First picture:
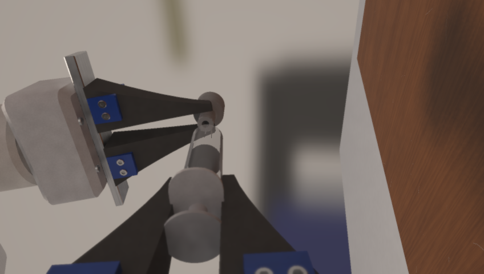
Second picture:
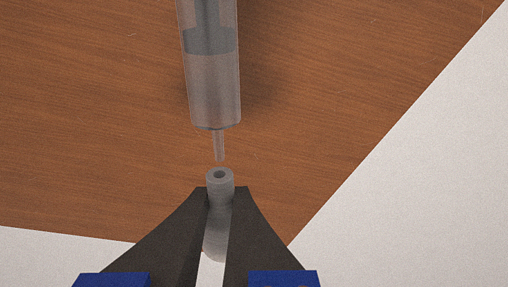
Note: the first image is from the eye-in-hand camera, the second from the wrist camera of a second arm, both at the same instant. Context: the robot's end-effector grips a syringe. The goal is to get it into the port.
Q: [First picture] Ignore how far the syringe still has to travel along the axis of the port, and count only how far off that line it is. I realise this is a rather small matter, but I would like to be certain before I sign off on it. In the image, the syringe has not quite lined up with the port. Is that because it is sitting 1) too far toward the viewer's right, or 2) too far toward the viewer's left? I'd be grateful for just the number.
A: 1
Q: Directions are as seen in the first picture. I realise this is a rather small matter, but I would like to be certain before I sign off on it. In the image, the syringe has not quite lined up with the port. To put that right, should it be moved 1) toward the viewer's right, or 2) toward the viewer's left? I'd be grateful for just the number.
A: 2
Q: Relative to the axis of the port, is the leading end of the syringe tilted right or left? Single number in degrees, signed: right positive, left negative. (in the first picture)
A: -2.1
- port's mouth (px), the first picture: (205, 124)
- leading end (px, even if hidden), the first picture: (209, 127)
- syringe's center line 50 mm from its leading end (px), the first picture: (204, 163)
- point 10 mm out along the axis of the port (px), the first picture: (204, 129)
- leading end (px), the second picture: (219, 159)
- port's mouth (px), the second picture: (219, 174)
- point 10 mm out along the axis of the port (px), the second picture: (217, 154)
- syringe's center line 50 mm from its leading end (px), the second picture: (208, 32)
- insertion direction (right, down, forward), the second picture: [0.02, 0.84, 0.54]
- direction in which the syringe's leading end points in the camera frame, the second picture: [0.01, 0.86, 0.51]
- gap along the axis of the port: 5.4 mm
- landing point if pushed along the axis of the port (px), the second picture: (220, 169)
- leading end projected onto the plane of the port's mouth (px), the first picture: (209, 124)
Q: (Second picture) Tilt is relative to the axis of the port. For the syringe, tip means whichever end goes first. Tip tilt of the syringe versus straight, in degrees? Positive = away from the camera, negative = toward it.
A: -2.1°
